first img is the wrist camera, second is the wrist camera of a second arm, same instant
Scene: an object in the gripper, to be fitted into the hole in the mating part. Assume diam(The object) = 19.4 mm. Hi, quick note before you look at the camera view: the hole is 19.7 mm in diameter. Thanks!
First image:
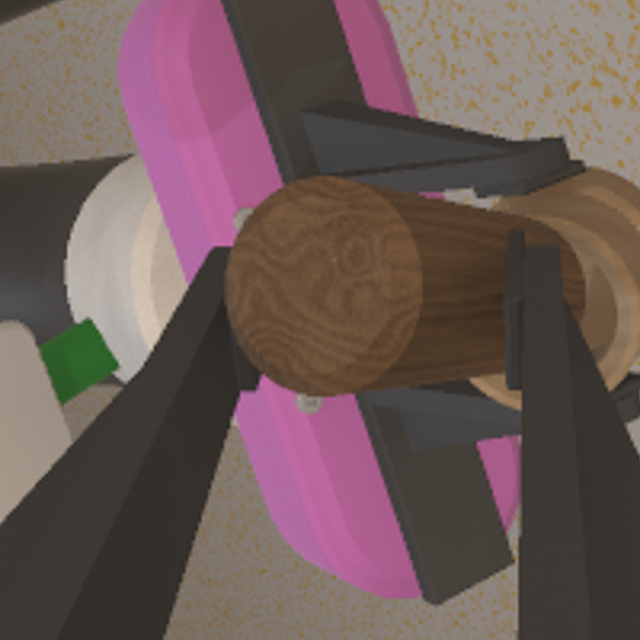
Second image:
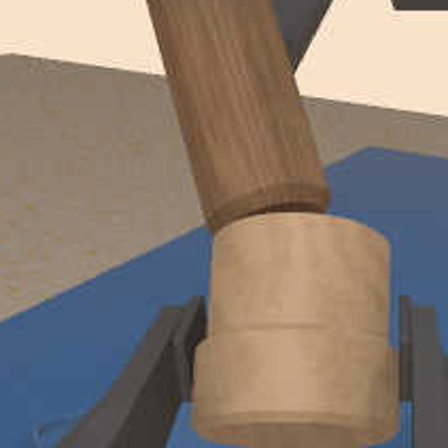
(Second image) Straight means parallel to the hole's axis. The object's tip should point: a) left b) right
a
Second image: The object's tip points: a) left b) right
b
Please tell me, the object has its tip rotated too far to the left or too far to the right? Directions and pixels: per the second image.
Too far to the right.
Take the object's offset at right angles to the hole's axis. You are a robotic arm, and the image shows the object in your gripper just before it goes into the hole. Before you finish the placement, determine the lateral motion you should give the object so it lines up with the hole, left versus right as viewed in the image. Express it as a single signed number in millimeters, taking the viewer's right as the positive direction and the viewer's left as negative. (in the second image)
+4 mm
